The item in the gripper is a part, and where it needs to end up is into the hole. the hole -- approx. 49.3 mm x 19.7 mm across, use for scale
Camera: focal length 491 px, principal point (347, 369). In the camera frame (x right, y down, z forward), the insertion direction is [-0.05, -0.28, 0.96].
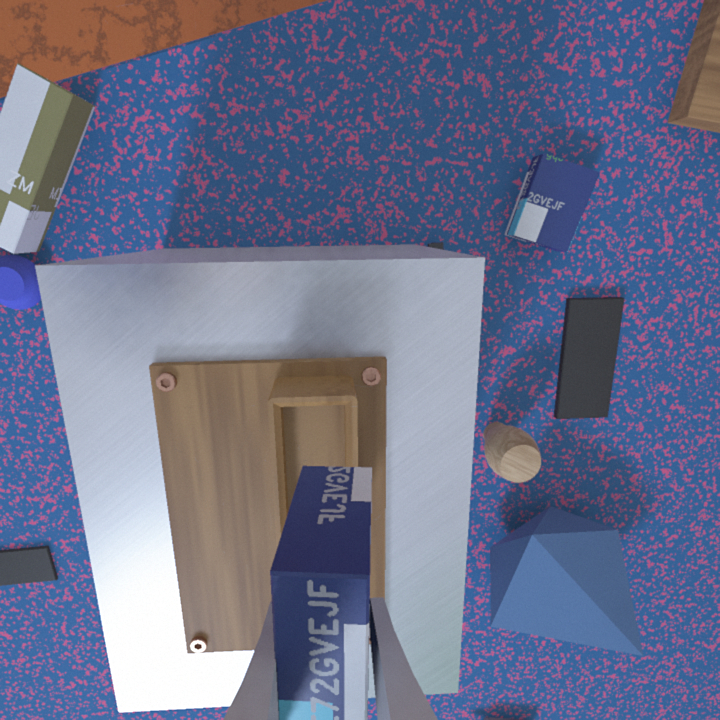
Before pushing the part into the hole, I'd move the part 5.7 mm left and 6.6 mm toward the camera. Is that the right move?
Not yet. That move goes the wrong way. Tilt the part's rear end 6.1° right, pivoting on its leading end. Move the part 5.7 mm left and 6.6 mm away from the camera. Then push it straight in.
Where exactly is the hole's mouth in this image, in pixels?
(315, 481)
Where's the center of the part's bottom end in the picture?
(337, 555)
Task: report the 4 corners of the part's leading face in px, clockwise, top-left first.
(305, 466), (369, 468), (367, 634), (309, 632)
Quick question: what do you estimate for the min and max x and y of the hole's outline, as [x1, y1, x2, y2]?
[280, 407, 347, 550]
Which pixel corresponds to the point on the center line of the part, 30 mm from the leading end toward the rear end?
(323, 672)
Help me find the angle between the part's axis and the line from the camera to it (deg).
37.4°
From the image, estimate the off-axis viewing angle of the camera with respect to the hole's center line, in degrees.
29.0°
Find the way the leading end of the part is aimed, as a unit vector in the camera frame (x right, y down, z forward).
[0.06, -0.28, 0.96]
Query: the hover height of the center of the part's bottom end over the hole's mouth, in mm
45.2 mm
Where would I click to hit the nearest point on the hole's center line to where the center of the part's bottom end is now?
(312, 580)
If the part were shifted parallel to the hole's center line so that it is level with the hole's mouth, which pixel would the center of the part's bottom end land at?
(333, 462)
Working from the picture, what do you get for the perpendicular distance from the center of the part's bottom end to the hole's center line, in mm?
8.7 mm
